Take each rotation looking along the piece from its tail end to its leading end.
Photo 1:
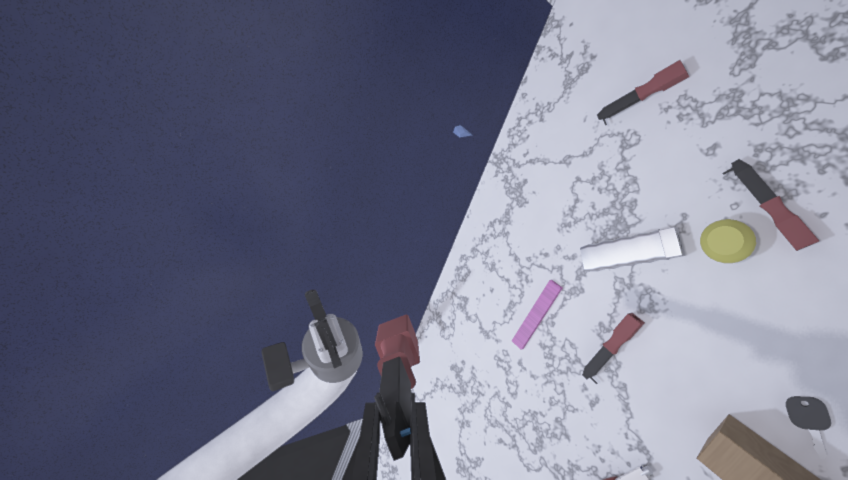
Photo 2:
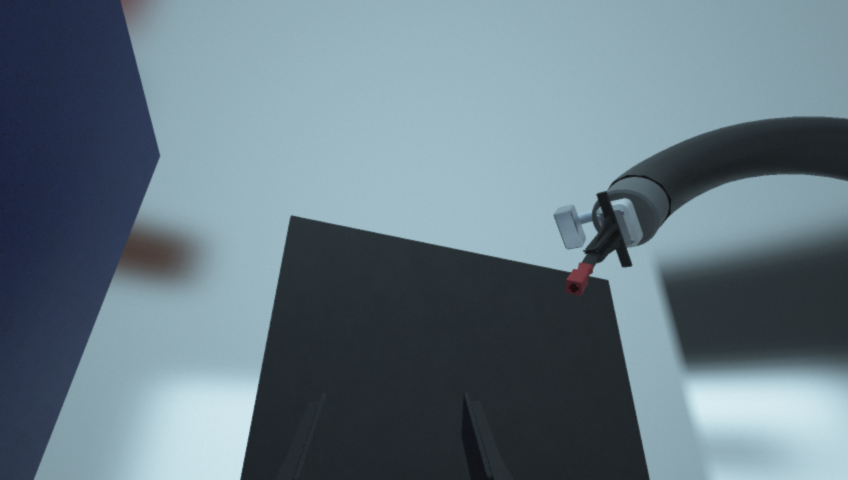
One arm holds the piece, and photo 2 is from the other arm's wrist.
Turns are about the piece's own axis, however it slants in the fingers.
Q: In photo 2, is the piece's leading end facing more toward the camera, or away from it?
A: Toward

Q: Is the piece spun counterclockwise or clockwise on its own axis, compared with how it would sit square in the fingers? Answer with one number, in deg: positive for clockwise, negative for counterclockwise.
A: -22

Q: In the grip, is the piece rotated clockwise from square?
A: No
